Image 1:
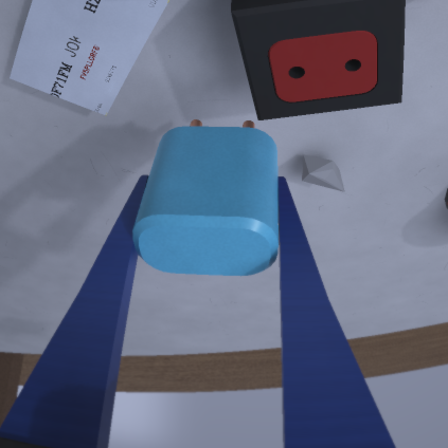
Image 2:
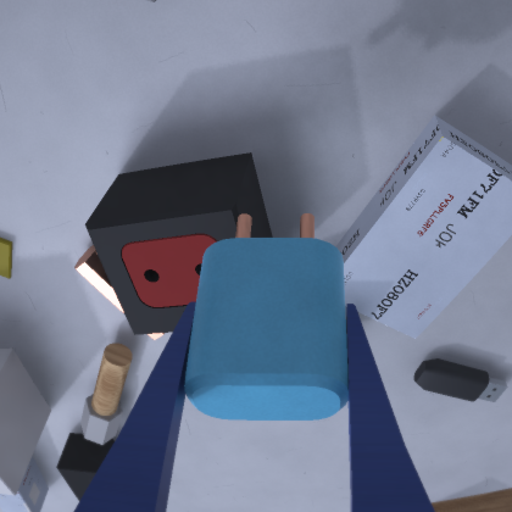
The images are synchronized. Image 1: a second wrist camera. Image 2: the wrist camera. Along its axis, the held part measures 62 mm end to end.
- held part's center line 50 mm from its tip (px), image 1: (208, 221)

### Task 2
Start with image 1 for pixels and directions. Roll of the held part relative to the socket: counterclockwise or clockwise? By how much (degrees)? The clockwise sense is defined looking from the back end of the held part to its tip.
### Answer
clockwise, 10°

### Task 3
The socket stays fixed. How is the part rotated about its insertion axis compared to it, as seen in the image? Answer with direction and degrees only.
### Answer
clockwise 10 degrees
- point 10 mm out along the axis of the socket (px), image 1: (328, 89)

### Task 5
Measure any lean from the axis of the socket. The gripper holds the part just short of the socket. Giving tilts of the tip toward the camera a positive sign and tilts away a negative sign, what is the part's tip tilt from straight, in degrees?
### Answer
-14°

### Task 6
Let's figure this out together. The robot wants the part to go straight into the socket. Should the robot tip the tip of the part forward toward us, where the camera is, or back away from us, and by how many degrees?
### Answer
Forward toward us, 14 degrees.

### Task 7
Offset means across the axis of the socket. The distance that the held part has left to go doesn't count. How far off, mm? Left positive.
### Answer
36.3 mm

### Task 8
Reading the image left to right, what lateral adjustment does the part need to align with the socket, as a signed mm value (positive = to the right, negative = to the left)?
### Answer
+36.3 mm
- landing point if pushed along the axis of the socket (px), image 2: (276, 213)
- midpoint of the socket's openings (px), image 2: (177, 273)
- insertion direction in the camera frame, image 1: [-0.02, -0.72, 0.69]
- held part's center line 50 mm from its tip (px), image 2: (268, 362)
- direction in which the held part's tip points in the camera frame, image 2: [-0.02, -0.73, 0.69]
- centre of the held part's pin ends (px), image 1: (222, 124)
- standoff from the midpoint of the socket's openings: 2.4 mm
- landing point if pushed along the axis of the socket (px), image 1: (222, 119)
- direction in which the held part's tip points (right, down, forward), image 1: [0.01, -0.53, 0.85]

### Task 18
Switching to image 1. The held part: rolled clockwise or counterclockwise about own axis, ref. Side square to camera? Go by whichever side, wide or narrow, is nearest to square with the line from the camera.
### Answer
counterclockwise
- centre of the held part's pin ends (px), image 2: (276, 217)
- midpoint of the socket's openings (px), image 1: (324, 68)

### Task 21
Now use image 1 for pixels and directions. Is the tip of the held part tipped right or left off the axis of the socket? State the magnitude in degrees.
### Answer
right, 1°
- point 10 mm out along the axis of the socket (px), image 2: (170, 291)

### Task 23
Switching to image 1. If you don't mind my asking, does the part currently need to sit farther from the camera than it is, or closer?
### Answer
closer

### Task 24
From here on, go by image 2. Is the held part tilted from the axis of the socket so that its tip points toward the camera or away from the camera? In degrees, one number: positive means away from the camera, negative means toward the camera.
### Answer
-13

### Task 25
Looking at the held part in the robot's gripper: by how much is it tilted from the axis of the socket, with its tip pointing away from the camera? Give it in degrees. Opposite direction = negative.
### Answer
-13
